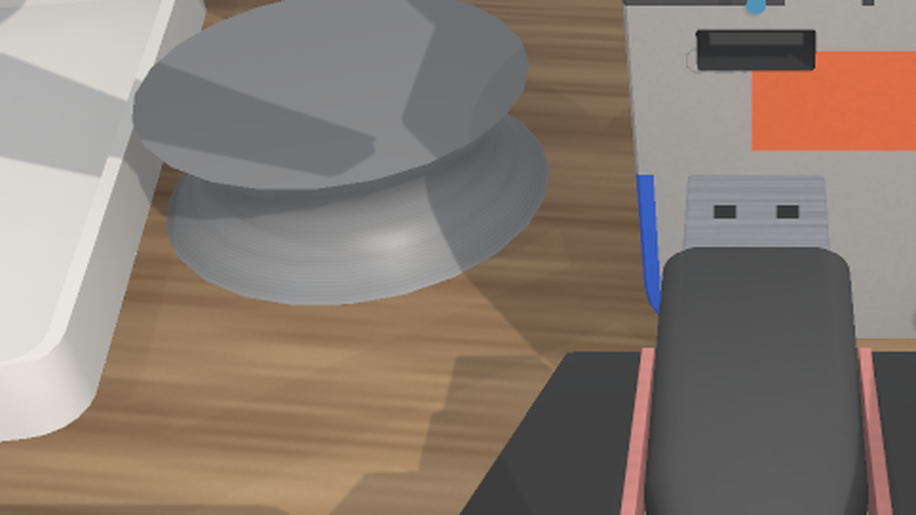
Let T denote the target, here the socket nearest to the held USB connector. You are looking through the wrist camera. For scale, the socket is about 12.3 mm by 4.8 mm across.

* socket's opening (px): (756, 50)
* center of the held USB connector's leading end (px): (756, 194)
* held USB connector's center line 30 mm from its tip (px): (756, 437)
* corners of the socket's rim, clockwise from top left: (695, 29), (816, 29), (815, 70), (697, 70)
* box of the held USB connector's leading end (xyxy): [687, 173, 825, 215]
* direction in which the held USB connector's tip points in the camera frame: [0.00, -0.69, 0.73]
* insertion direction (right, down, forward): [0.00, -0.69, 0.73]
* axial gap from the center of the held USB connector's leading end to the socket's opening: 25.6 mm
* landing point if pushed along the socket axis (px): (756, 50)
